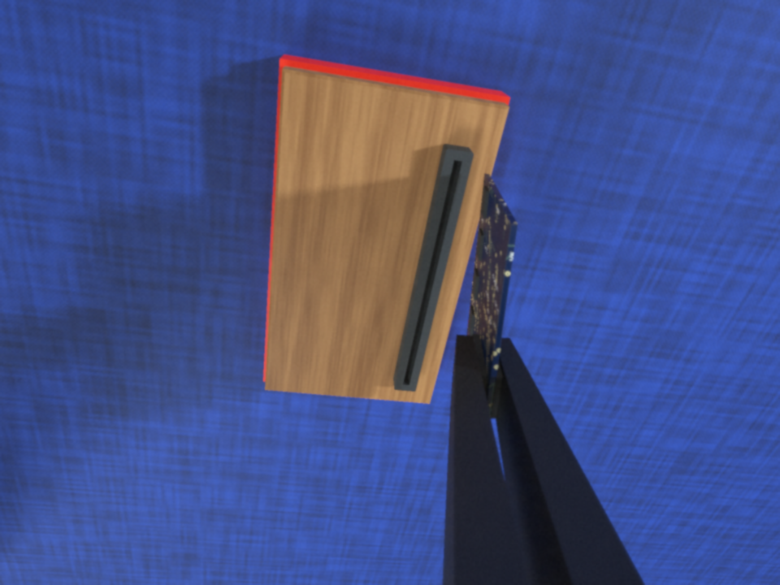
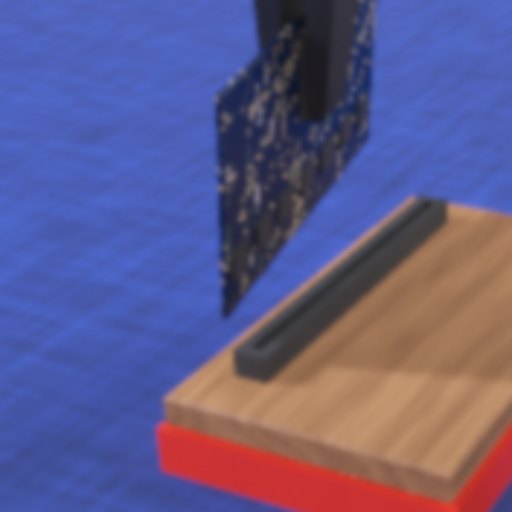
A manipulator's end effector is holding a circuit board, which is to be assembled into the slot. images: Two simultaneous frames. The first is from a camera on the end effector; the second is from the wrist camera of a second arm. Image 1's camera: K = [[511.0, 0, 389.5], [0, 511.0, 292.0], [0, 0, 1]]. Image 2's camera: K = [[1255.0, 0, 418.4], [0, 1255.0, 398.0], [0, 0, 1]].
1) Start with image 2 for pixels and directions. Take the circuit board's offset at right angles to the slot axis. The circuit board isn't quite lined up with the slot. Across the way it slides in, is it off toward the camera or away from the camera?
away
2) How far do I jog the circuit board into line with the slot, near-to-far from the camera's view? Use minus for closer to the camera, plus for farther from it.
-8 mm
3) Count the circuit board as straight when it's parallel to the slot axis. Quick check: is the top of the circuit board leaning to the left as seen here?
No.
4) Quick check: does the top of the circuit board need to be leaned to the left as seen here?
Yes.
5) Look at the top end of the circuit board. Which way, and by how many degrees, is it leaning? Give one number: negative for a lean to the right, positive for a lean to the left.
-4°
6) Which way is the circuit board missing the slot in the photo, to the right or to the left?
It's missing it to the left.
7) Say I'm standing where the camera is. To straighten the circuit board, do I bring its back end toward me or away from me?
Away
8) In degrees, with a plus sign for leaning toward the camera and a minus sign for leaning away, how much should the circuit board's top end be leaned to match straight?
-9°
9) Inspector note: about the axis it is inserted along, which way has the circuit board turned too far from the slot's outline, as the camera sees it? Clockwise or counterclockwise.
counterclockwise
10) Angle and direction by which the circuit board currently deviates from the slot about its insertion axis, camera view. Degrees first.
7° counterclockwise
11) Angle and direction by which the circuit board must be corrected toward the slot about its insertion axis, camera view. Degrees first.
7° clockwise
